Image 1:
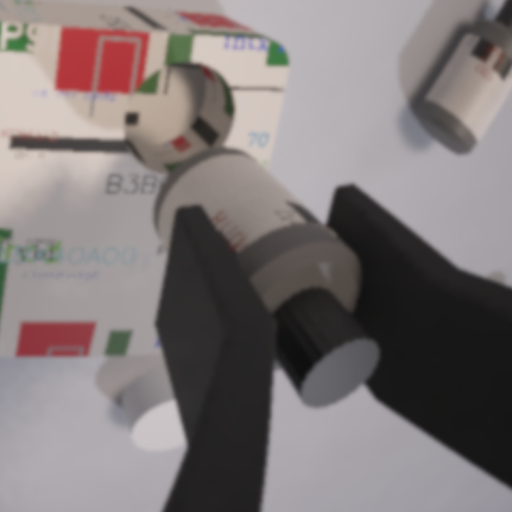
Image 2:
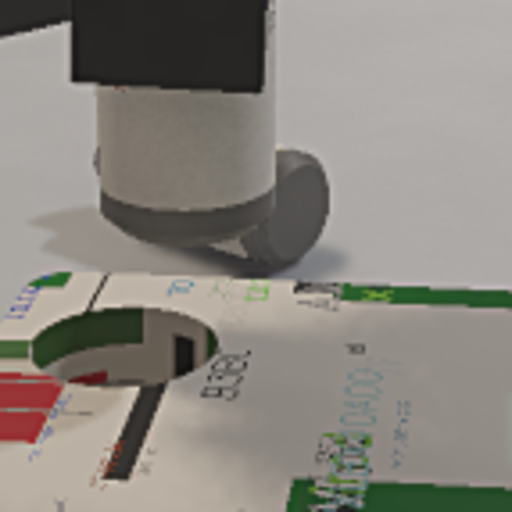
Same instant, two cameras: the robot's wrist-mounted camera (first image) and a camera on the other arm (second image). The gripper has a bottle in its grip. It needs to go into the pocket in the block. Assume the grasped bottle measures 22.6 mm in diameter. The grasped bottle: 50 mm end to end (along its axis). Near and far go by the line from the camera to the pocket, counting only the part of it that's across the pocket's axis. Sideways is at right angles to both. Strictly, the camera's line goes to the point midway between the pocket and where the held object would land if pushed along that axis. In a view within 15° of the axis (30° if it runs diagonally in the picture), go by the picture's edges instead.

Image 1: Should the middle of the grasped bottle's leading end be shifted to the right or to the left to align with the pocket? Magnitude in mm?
6.1 mm right
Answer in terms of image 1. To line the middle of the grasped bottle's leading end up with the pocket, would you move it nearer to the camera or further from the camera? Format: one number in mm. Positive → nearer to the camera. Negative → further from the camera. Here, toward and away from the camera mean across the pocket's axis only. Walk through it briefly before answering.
Image 1: leading end at [207, 198], pocket at [181, 120]
Image 2: leading end at [188, 219], pocket at [124, 345]
Let g be the gap along the axis, d the offset away from image 1's camera, and s the offset to the right in image 1
s ≈ -6.1 mm
In image 1 it looks 14.3 mm out along the axis: 0.49 g + 0.87 d + 0.04 s = 14.3
In image 2 it looks 16.0 mm out along the axis: 0.9 g + 0.25 d + 0.35 s = 16.0
Solving: g = 18.4 mm, d = 6.4 mm
Answer: +6.4
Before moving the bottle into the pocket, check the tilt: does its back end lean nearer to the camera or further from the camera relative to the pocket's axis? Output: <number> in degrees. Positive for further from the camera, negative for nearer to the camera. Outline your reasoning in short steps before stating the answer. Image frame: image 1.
Leading end at [207, 198]
30 mm back along its center line: [277, 289]
If it were straight, that would be at [277, 289]
The difference has a component of 0.0 px nearer to the camera
At about 4.39 px/mm, that's 0.0 / 4.39 = 0.0 mm
Its back end leans asin(0.0 / 30) = 0° that way
Answer: 0
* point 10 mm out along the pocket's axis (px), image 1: [198, 137]
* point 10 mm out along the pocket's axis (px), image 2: [122, 276]
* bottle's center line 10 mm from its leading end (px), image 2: [187, 146]
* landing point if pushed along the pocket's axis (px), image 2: [190, 346]
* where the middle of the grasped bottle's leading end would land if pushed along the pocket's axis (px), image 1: [176, 159]
